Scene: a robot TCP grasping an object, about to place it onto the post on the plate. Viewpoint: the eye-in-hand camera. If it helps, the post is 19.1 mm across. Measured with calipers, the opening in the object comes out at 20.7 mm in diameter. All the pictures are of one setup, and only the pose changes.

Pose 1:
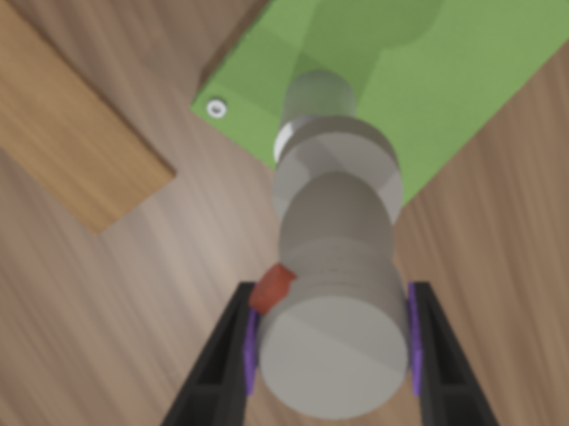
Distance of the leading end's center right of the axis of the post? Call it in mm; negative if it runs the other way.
5
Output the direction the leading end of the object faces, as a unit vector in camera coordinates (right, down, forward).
[0.00, -0.41, 0.91]

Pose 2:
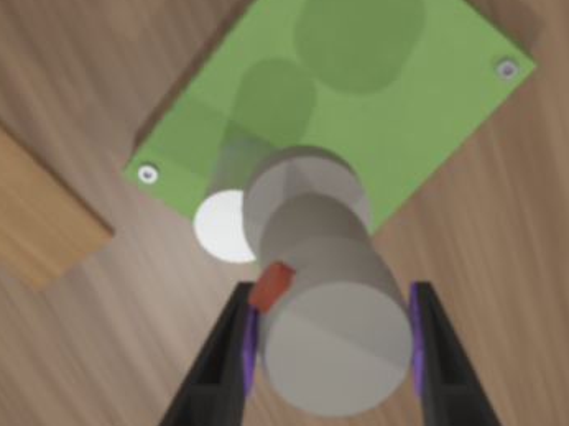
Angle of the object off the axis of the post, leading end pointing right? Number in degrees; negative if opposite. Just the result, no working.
-5
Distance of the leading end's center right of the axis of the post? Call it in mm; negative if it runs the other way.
14
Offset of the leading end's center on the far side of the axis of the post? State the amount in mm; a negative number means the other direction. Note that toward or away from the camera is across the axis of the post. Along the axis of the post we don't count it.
-12
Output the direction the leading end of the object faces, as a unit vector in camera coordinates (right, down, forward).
[-0.13, -0.29, 0.95]
